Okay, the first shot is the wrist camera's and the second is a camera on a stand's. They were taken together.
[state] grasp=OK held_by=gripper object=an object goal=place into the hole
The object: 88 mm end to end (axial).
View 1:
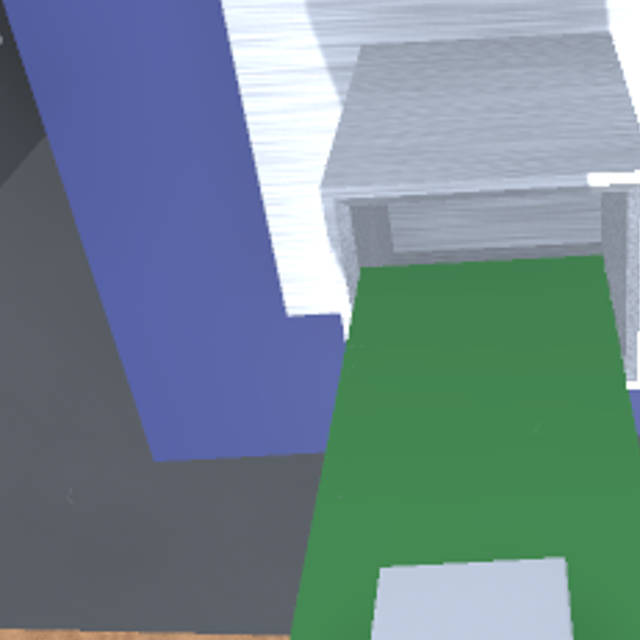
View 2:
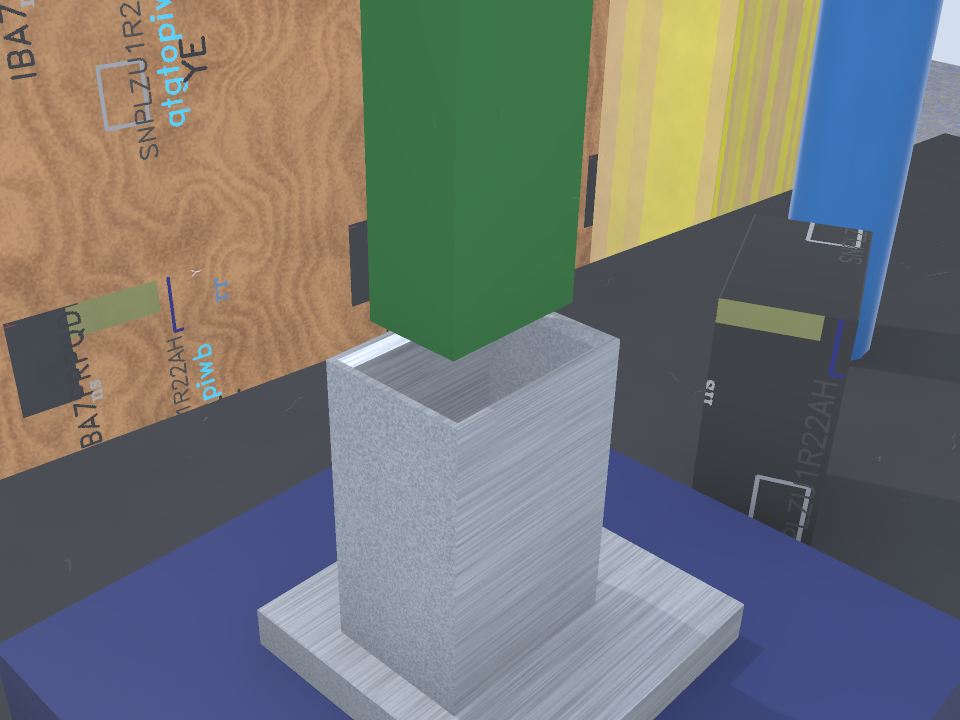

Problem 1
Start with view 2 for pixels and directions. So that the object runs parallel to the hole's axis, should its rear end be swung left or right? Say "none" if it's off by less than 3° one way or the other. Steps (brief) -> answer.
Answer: Tip at (473, 311)
50 mm back along its center line: (478, 68)
If it were straight, that would be at (478, 68)
The difference has a component of 0.0 px left
At about 5.45 px/mm, that's 0.0 / 5.45 = 0.0 mm
Its rear end leans asin(0.0 / 50) = 0° that way
So: none

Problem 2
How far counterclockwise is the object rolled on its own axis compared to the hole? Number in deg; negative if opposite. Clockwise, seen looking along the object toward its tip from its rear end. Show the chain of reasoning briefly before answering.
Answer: Across its tip, its midline runs from (433, 293) to (516, 330)
Matched to the hole, that would run from (433, 293) to (516, 330)
So it's rolled about 0°
So: 0

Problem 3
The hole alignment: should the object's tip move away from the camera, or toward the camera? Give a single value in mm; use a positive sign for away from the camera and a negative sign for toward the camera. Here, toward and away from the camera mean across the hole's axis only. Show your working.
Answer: View 2: tip at (473, 311), hole at (476, 349)
View 1: tip at (487, 332), hole at (495, 296)
Let g be the gap along the axis, d the offset away from view 2's camera, and s the offset to the right in view 2
s ≈ -0.8 mm
In view 2 it looks 7.8 mm out along the axis: 0.88 g + 0.48 d = 7.8
In view 1 it looks -1.3 mm across the axis (right is positive): -0.7 d - 0.71 s = -1.3
Solving: g = 7.4 mm, d = 2.7 mm
So: -2.7
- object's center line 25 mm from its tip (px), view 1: (487, 421)
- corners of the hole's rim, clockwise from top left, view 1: (347, 211), (629, 196), (626, 371), (375, 385)
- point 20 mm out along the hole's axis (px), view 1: (496, 359)
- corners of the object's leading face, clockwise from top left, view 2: (370, 321), (490, 268), (572, 302), (453, 361)
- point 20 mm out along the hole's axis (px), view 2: (478, 260)
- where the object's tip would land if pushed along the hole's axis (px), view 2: (472, 343)
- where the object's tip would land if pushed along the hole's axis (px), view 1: (487, 310)

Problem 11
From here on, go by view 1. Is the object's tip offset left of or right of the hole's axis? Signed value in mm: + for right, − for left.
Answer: -1.3

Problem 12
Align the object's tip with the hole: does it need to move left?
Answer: no
